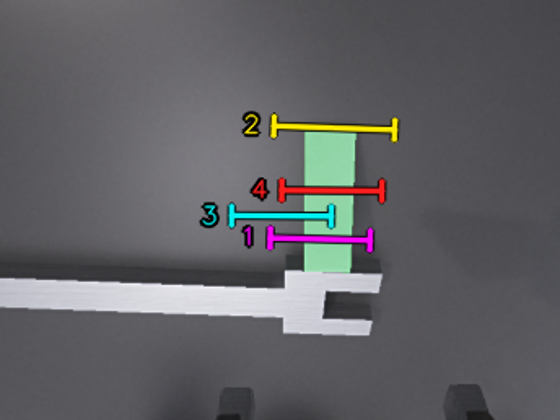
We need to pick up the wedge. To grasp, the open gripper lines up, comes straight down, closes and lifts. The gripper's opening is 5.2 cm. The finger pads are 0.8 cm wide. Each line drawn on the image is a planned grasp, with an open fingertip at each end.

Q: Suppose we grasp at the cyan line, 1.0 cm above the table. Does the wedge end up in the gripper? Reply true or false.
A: false
